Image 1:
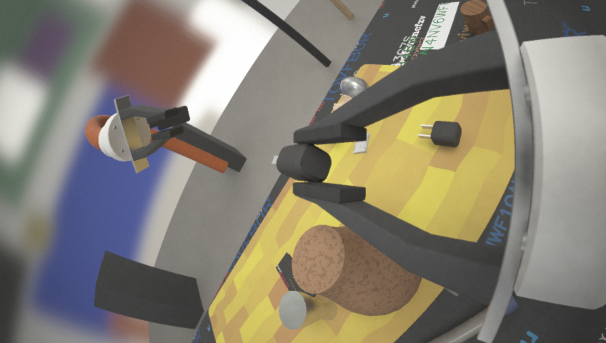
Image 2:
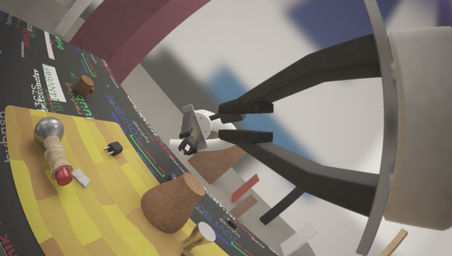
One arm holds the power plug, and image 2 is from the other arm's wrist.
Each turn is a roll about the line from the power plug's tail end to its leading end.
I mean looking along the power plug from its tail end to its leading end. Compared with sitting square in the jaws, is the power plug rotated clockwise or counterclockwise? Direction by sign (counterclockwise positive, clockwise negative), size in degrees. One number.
-24
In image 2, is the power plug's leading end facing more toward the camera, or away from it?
toward
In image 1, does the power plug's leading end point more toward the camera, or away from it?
away
